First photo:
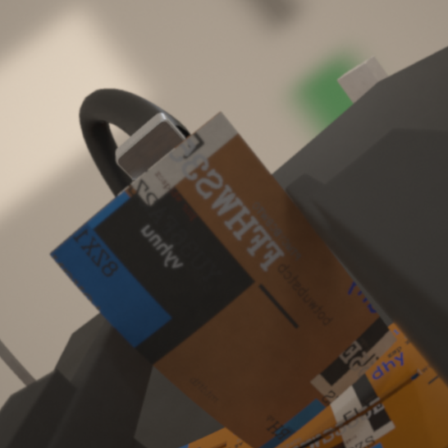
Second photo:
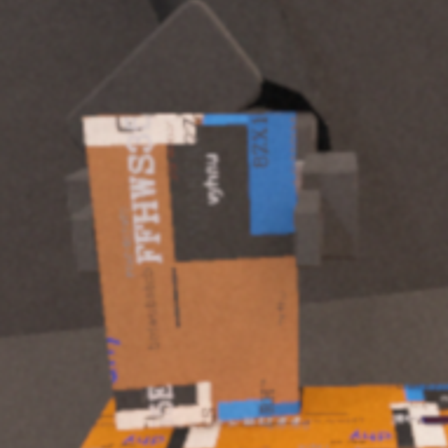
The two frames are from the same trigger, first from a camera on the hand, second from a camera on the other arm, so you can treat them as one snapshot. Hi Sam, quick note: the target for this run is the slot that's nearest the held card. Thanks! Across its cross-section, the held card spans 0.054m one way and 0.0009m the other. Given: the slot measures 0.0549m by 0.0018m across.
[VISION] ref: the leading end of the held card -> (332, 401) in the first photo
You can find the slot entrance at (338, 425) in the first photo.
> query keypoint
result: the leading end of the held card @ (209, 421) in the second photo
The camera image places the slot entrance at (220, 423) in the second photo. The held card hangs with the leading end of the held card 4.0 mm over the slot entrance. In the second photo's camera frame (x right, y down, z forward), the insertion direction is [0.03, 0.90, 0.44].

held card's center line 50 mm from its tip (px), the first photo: (229, 294)
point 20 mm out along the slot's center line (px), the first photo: (304, 390)
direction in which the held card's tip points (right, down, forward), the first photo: [0.63, 0.77, 0.07]
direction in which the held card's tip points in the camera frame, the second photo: [0.01, 0.91, 0.41]
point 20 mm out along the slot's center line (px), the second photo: (214, 363)
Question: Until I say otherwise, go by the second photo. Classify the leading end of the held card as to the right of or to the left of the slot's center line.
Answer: left
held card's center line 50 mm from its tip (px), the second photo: (199, 254)
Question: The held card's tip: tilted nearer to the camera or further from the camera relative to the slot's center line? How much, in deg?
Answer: nearer, 1°
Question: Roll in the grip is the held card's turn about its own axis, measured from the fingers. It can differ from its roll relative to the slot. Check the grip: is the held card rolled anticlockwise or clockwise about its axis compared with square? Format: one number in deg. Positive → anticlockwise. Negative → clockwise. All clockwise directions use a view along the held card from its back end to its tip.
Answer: 13
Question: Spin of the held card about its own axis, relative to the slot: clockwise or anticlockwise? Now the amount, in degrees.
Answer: anticlockwise, 13°
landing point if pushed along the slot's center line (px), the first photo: (338, 407)
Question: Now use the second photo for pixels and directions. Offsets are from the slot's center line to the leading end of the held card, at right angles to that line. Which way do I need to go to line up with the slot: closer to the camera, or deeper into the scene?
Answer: Deeper into the scene.
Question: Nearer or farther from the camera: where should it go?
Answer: farther
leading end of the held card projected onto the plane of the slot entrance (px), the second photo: (210, 433)
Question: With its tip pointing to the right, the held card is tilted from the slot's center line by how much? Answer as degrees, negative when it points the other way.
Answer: -2
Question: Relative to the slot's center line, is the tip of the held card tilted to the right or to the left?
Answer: left
